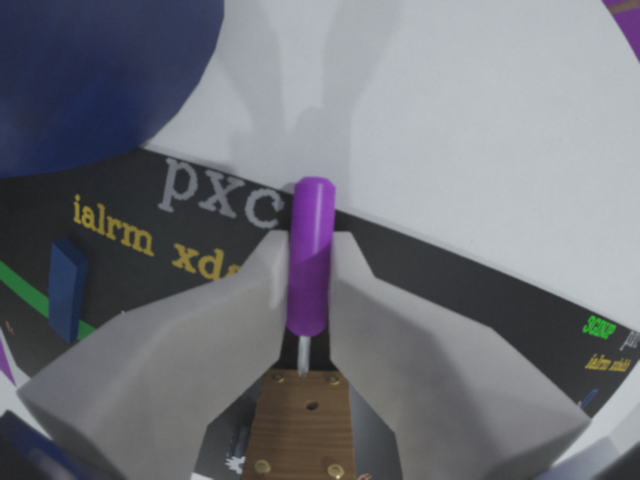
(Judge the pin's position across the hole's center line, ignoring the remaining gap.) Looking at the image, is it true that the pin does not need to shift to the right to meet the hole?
No
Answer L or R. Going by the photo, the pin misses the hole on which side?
L
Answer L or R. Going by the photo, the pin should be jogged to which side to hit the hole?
R
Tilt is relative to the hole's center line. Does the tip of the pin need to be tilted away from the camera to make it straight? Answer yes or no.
yes
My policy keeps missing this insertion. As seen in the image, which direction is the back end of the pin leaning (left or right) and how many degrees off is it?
Right, 3.6 degrees
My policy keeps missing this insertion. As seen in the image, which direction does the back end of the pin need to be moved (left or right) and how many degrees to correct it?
Left, 3.6 degrees
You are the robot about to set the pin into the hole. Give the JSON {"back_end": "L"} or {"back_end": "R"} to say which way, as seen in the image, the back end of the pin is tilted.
{"back_end": "R"}
